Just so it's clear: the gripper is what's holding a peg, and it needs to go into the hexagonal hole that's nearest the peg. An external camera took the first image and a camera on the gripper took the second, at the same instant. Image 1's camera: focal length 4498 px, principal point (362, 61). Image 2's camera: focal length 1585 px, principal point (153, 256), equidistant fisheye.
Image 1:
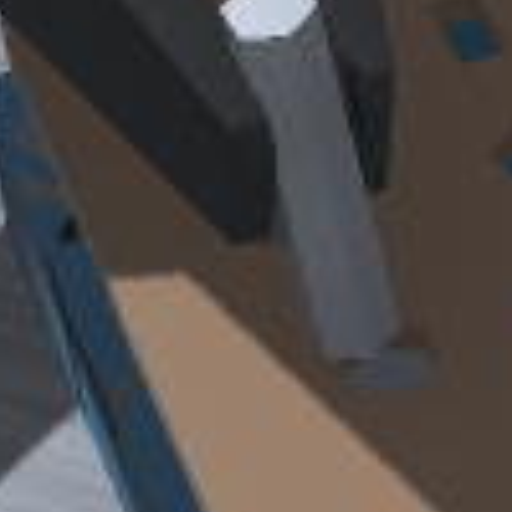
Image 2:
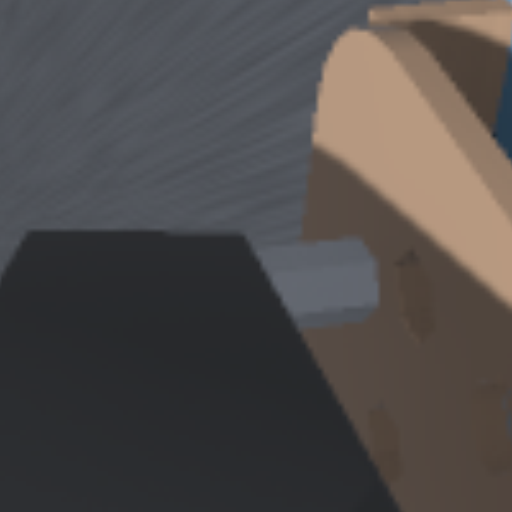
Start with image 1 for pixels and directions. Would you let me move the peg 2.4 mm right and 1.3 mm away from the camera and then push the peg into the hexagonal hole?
Not yet. Tilt the peg's rear end 5° right, pivoting on its tip. Turn it 5° clockwise, as seen from its rear end. Then make that move, and push it straight in.
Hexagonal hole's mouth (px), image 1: (388, 356)
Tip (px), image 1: (354, 327)
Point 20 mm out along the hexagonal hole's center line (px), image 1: (365, 188)
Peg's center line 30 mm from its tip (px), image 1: (286, 70)
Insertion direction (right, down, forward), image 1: [0.10, 0.72, 0.69]
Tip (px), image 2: (361, 279)
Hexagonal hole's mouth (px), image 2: (414, 297)
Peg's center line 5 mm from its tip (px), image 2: (310, 285)
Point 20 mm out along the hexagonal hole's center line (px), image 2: (207, 332)
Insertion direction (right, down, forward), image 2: [0.96, -0.15, 0.23]
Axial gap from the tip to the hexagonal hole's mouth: 5.4 mm
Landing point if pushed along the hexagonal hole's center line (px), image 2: (415, 270)
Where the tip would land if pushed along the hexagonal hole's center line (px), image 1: (361, 371)

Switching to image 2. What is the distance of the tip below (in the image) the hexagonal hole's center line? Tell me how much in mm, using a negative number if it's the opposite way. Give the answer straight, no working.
-2.4

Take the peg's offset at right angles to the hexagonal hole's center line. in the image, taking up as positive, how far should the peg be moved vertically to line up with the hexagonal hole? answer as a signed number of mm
-2.4 mm
